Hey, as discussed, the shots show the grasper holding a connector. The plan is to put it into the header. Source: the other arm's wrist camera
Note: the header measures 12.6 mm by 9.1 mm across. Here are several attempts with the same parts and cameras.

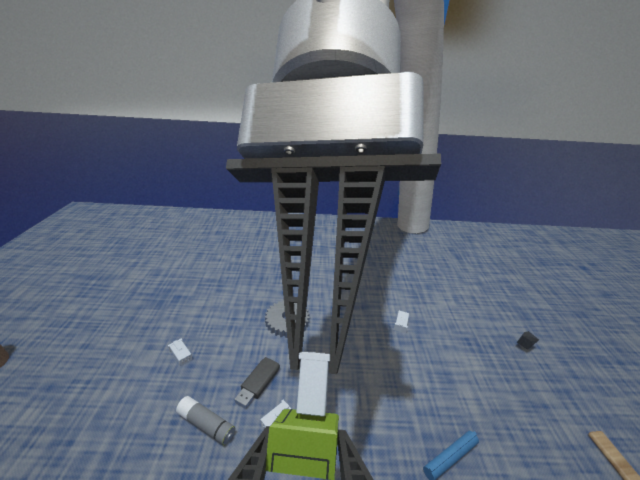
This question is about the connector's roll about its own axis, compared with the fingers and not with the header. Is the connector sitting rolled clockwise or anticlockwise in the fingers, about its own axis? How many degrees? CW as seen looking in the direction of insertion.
Anticlockwise, 6°
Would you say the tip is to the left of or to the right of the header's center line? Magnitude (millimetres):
0.0 mm
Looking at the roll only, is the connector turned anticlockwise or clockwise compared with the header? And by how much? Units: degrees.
0°
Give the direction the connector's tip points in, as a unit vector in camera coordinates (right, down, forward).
[-0.08, 0.97, -0.24]

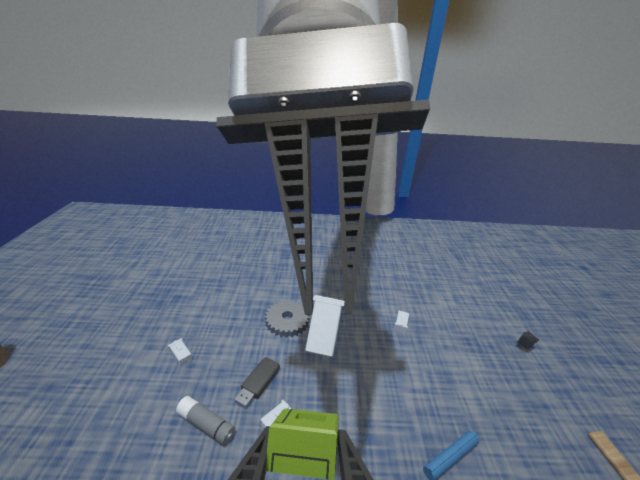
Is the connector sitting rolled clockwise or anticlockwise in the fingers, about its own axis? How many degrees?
Clockwise, 1°
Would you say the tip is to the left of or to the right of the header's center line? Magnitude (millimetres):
Right, 1.7 mm
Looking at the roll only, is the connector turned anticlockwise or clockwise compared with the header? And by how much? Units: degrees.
0°
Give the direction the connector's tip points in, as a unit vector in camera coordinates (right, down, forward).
[-0.19, 0.97, -0.14]

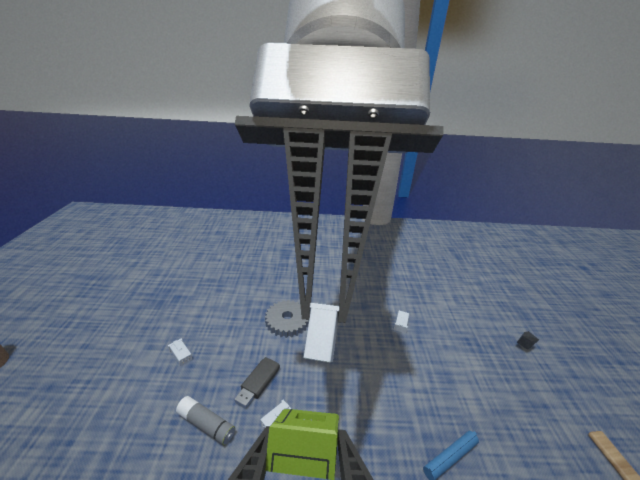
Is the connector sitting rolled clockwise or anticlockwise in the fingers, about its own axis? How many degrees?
Clockwise, 9°
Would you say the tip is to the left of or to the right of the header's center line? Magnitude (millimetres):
Right, 1.4 mm
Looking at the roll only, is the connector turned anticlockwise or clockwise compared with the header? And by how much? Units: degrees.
Clockwise, 6°
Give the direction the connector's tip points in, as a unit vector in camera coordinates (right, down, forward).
[-0.15, 0.94, -0.30]

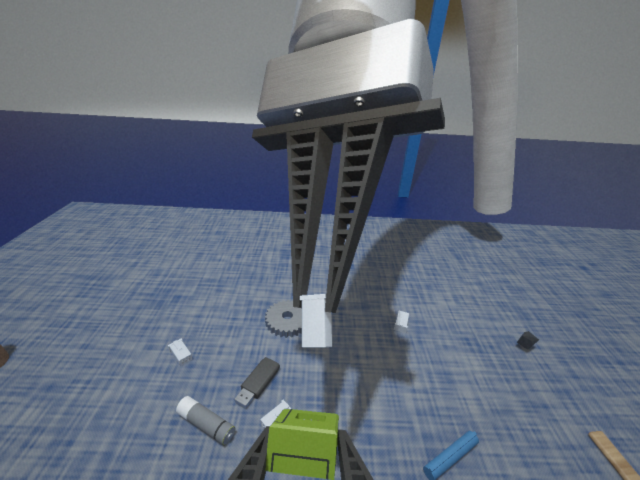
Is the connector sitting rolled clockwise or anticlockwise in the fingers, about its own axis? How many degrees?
Anticlockwise, 1°
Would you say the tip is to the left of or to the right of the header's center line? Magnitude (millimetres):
Right, 0.4 mm
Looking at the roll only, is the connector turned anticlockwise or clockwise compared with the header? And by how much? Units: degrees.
Clockwise, 21°
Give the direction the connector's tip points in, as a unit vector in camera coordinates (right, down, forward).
[0.02, 0.95, -0.30]

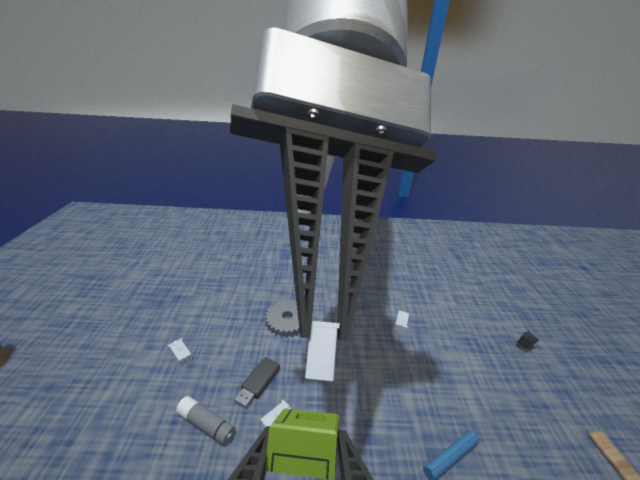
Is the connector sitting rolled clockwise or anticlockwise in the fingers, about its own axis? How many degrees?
Clockwise, 20°
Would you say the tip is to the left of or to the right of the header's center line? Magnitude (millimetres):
Right, 2.5 mm
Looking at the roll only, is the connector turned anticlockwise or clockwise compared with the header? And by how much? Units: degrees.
Anticlockwise, 2°
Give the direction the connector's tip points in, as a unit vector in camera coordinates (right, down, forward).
[-0.09, 0.95, -0.30]

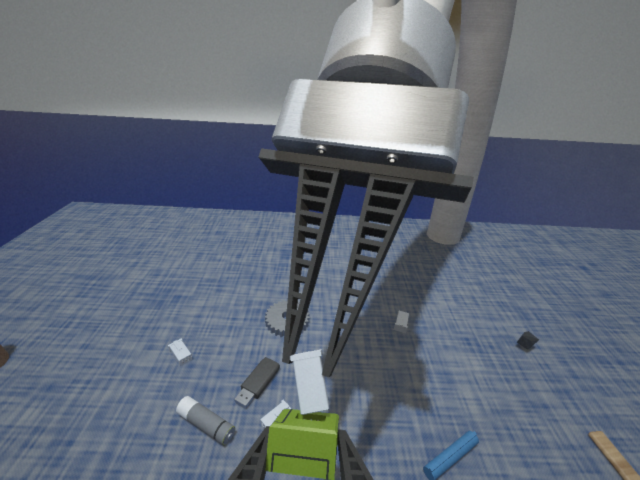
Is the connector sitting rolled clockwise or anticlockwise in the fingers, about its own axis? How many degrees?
Anticlockwise, 11°
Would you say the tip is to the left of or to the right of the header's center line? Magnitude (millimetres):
Right, 1.6 mm
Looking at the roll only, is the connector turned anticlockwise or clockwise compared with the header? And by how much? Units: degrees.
Anticlockwise, 2°
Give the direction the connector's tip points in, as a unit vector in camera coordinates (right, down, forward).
[0.17, 0.95, -0.26]

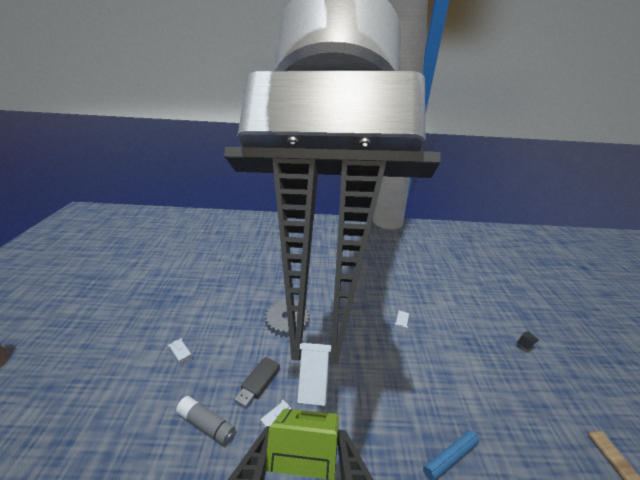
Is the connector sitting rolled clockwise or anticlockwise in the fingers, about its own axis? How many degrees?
0°
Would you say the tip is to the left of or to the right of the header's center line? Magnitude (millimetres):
0.0 mm
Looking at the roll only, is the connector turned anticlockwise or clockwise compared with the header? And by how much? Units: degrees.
0°
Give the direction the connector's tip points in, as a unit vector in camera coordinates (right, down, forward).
[-0.08, 0.97, -0.24]

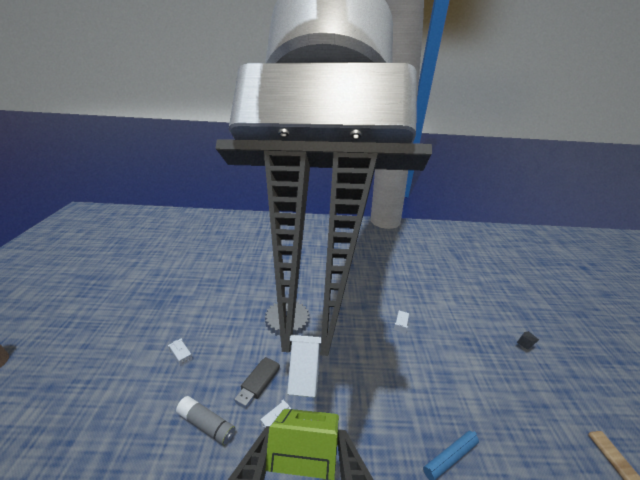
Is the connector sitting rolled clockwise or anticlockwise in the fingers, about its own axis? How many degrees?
0°
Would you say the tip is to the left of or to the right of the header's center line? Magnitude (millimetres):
Left, 4.5 mm
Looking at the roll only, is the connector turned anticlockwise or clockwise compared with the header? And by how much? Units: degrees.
0°
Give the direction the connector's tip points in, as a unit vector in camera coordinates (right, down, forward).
[-0.08, 0.97, -0.24]
